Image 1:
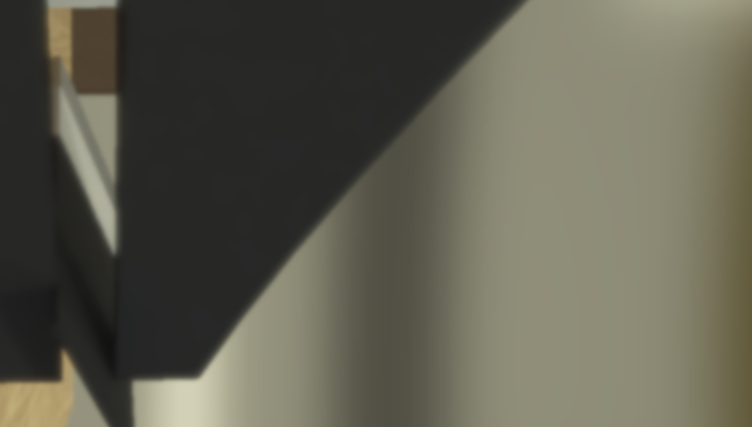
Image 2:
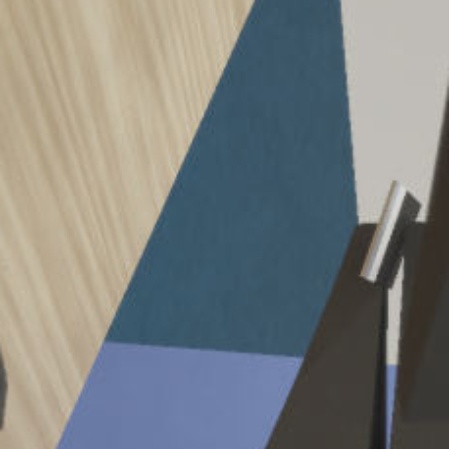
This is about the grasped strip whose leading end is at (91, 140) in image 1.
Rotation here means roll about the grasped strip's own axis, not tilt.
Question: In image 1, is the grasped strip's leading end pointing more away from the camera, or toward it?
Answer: Away

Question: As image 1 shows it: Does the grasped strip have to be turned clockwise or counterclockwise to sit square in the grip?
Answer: Clockwise
